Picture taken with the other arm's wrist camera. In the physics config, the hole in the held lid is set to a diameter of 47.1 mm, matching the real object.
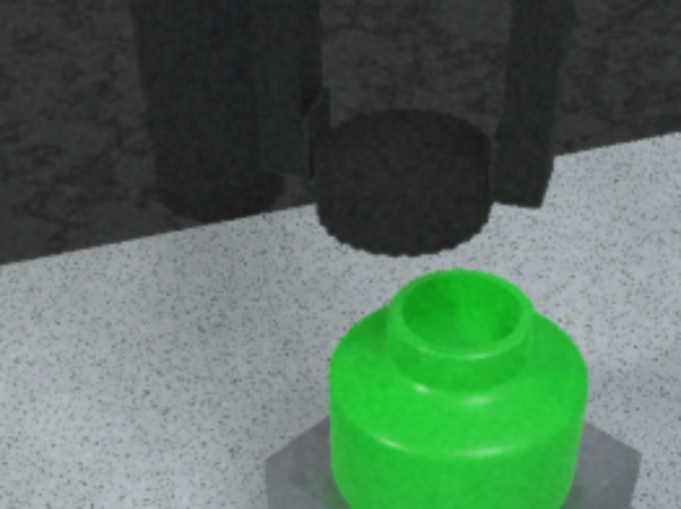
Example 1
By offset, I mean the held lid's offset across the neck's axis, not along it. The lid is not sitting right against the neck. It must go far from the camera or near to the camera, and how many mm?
Near to the camera, by 4.7 mm.
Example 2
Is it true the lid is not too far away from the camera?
No
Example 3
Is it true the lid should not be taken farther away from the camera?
Yes
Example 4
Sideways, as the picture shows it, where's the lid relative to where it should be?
Too far left
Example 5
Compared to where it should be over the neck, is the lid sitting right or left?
left
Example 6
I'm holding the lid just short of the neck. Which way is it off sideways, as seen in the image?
Left.
